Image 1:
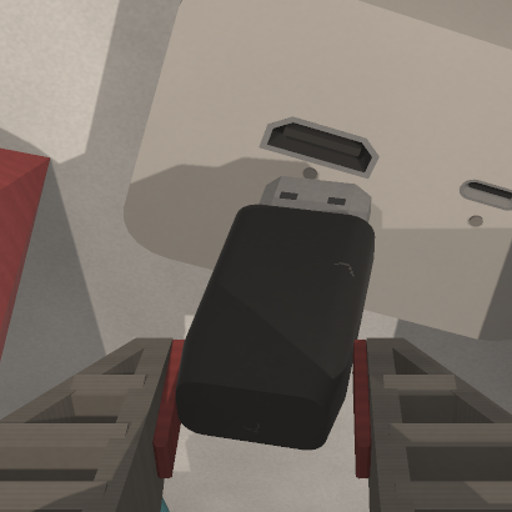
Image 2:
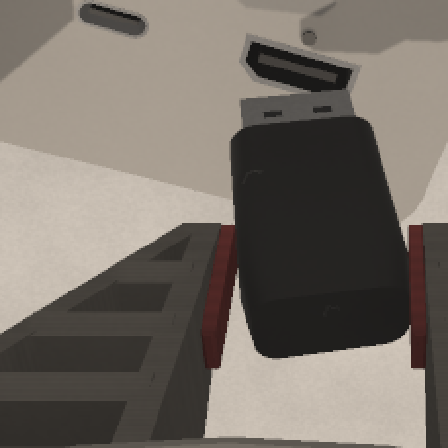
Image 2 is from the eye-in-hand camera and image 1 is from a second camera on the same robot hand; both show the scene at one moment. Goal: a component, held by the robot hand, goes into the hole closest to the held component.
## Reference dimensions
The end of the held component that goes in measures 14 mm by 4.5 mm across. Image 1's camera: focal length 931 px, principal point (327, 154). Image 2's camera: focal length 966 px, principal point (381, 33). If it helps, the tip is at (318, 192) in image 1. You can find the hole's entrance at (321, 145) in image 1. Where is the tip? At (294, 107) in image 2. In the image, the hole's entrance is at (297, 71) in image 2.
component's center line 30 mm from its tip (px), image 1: (267, 362)
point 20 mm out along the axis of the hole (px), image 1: (314, 248)
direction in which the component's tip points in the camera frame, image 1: [0.17, -0.56, 0.81]
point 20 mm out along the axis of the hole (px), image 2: (291, 148)
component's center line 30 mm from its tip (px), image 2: (323, 270)
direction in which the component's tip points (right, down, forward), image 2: [-0.17, -0.50, 0.85]
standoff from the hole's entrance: 10 mm
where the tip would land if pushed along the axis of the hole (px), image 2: (297, 71)
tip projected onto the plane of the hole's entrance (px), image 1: (322, 145)
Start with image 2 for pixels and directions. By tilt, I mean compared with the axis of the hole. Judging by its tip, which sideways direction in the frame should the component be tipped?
Right
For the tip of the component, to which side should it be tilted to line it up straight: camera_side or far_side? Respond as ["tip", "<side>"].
["tip", "far_side"]
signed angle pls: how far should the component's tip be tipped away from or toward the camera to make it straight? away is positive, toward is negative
+3.8°
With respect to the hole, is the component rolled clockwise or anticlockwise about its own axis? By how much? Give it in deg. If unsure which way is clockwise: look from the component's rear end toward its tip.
anticlockwise, 19.0°
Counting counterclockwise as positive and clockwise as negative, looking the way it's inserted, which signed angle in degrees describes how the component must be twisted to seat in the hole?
-19.0°
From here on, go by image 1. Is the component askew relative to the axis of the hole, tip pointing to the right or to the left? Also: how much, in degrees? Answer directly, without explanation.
right, 7.9°
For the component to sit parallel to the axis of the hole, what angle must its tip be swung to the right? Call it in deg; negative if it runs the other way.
-7.9
